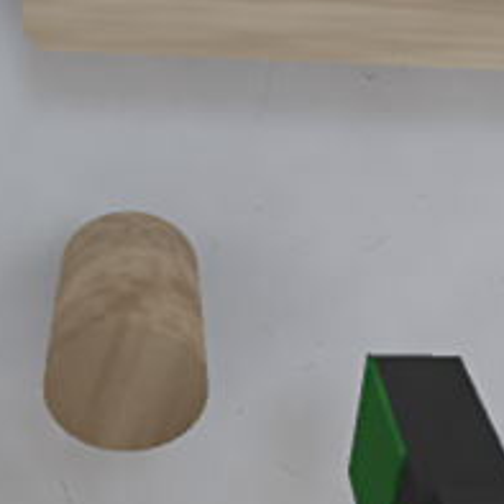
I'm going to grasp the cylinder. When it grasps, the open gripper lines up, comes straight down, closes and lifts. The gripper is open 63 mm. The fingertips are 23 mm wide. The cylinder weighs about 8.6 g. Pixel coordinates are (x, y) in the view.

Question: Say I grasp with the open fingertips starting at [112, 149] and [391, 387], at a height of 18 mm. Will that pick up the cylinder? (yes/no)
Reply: no
